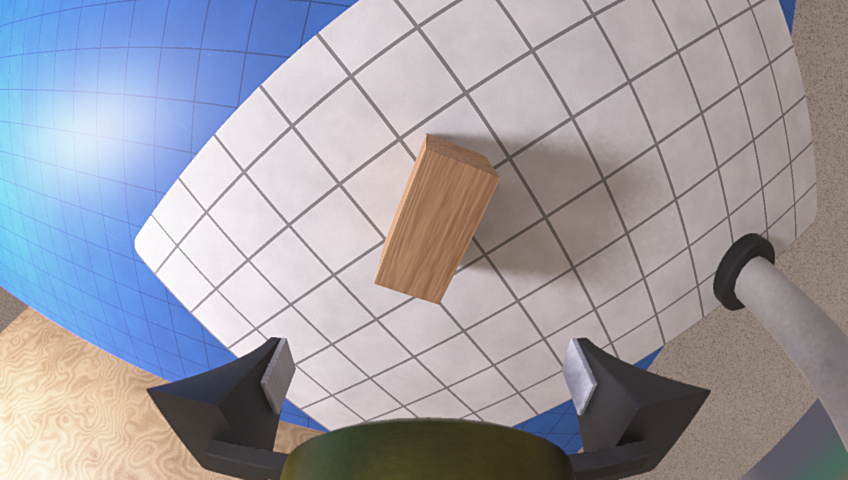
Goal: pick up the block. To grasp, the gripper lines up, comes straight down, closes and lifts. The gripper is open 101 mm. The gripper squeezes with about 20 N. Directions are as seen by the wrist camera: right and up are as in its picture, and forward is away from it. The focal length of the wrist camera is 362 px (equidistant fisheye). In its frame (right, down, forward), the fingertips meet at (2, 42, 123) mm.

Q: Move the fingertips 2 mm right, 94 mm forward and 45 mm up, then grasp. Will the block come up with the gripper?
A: No

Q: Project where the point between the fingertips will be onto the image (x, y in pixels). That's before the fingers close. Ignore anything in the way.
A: (430, 235)

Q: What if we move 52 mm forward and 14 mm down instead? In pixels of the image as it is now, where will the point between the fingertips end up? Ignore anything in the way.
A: (427, 352)

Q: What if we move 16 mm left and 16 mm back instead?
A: (379, 375)

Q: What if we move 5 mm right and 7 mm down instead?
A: (442, 378)

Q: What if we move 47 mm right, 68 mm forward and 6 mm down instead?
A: (513, 328)
